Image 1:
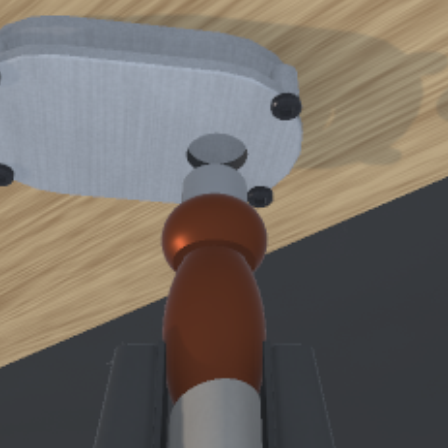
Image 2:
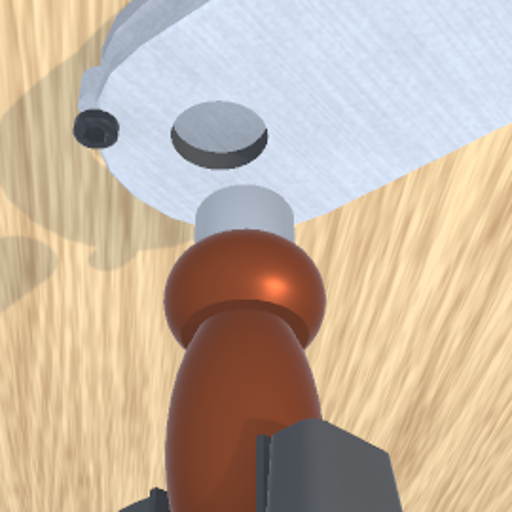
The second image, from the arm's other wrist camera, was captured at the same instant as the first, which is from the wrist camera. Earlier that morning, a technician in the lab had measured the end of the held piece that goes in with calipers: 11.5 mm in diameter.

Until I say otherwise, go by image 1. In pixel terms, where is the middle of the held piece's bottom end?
[214, 184]

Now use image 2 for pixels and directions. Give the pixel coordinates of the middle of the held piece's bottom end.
[244, 216]

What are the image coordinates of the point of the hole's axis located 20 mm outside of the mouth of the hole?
[216, 267]

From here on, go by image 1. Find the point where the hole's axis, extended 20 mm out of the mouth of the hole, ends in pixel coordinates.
[217, 240]

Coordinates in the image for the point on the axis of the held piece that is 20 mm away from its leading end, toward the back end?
[214, 279]

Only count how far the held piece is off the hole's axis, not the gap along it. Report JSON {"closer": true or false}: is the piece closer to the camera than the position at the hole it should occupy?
{"closer": true}

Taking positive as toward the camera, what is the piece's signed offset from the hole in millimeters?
+3.8 mm

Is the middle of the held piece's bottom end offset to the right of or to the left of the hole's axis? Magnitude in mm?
left, 0.5 mm

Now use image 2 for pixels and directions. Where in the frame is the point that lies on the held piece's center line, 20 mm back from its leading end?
[244, 360]

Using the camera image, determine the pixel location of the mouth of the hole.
[219, 136]

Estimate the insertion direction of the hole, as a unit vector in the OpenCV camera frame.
[0.00, -0.80, 0.60]

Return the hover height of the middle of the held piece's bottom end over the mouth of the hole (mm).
10.6 mm

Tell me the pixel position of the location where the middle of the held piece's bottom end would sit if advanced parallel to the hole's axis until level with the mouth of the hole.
[244, 149]

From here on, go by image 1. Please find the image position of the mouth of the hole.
[217, 155]

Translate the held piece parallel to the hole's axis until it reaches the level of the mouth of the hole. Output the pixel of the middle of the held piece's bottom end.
[214, 141]
